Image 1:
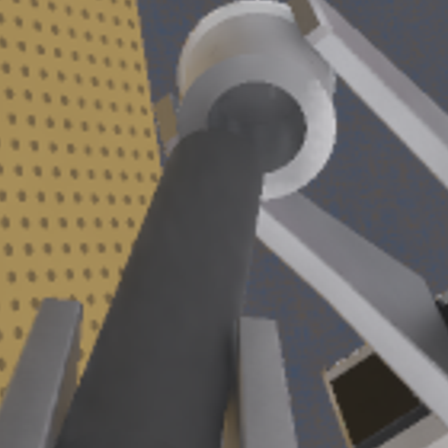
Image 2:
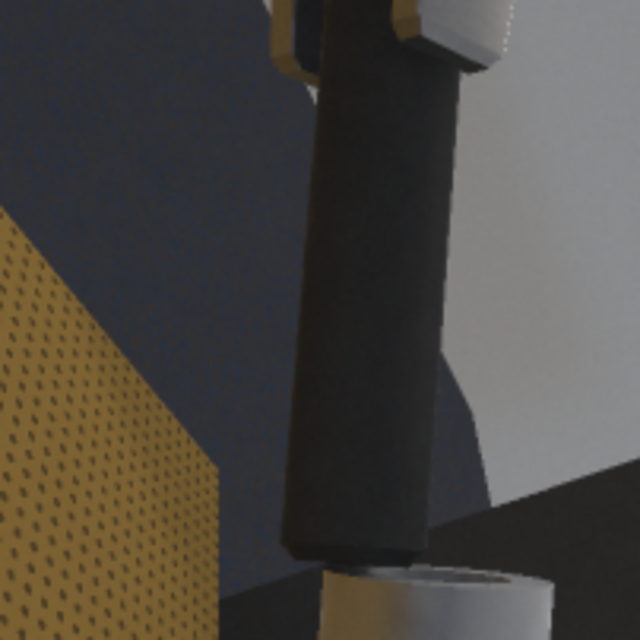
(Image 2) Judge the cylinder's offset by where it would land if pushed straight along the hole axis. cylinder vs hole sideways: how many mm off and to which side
11.0 mm, left
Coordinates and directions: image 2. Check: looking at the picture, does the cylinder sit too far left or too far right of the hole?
Too far left
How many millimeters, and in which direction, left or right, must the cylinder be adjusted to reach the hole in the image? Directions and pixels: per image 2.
11.0 mm, right
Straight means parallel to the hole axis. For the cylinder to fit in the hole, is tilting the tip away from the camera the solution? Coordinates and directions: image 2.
Yes
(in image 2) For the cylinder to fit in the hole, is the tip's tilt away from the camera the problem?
No
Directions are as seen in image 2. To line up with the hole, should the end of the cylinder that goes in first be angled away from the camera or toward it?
away
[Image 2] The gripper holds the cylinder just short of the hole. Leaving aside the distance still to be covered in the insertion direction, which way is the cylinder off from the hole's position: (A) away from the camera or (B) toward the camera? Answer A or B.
B
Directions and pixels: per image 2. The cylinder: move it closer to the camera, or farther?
Farther
